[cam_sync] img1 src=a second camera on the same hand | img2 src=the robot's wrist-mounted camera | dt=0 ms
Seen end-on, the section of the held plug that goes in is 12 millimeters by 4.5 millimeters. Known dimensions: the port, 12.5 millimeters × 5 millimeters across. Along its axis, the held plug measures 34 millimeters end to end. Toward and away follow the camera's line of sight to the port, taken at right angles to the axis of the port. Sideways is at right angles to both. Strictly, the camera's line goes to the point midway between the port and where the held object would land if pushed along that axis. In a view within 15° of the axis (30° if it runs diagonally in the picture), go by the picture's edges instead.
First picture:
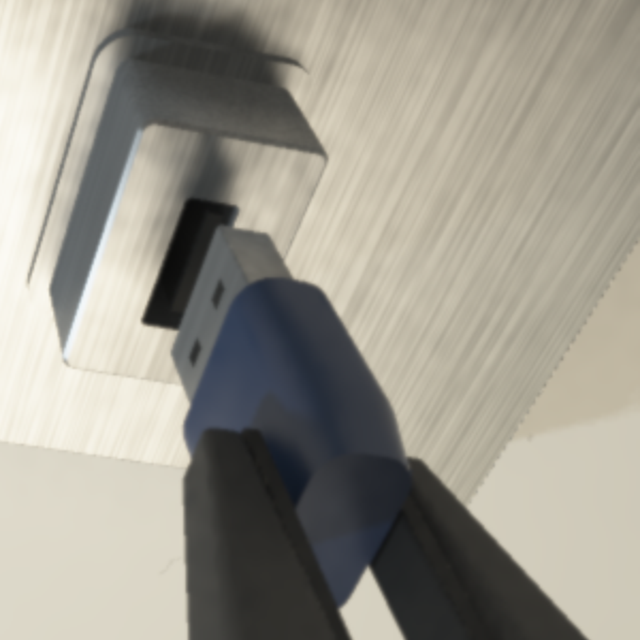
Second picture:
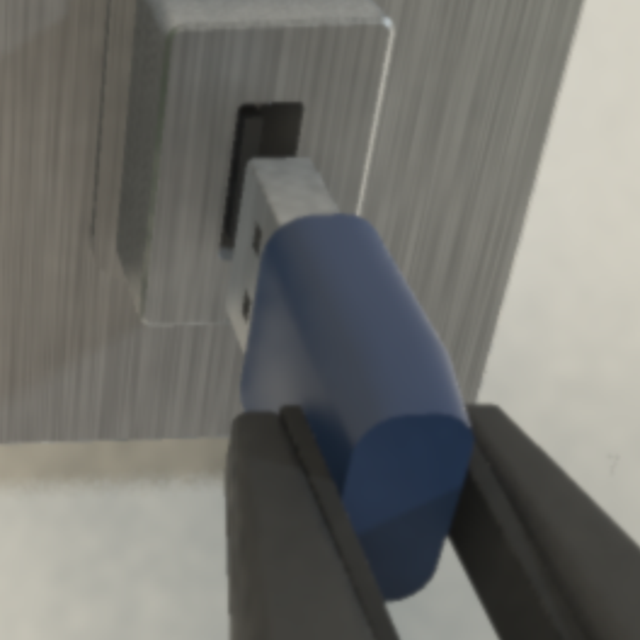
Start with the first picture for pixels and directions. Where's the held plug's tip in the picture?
(217, 295)
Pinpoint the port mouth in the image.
(188, 267)
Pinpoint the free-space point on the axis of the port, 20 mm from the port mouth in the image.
(236, 396)
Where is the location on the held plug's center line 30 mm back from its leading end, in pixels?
(315, 506)
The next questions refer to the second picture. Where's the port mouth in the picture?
(259, 183)
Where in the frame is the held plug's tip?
(265, 234)
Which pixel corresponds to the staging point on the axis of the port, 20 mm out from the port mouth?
(327, 304)
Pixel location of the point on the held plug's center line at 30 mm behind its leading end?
(377, 474)
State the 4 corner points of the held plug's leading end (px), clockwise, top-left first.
(247, 157), (310, 155), (283, 306), (224, 308)
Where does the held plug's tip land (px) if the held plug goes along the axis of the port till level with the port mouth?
(246, 198)
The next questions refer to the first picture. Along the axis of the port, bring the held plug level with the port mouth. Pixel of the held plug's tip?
(202, 257)
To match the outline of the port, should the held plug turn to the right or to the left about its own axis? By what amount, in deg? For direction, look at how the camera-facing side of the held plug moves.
0 degrees
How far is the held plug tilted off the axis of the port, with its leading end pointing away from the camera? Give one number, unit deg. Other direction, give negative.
2
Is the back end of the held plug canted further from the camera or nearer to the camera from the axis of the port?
Nearer
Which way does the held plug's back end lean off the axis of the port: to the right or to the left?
Right
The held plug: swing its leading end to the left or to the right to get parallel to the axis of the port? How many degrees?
Right, 2 degrees
